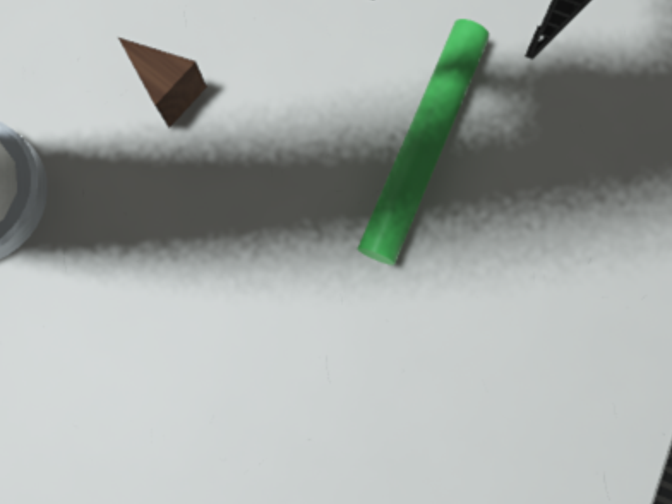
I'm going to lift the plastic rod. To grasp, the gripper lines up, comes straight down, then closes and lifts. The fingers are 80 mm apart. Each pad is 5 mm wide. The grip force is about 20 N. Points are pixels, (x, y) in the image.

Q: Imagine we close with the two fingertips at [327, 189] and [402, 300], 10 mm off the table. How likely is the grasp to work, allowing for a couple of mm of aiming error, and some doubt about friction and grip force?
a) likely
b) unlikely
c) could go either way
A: b
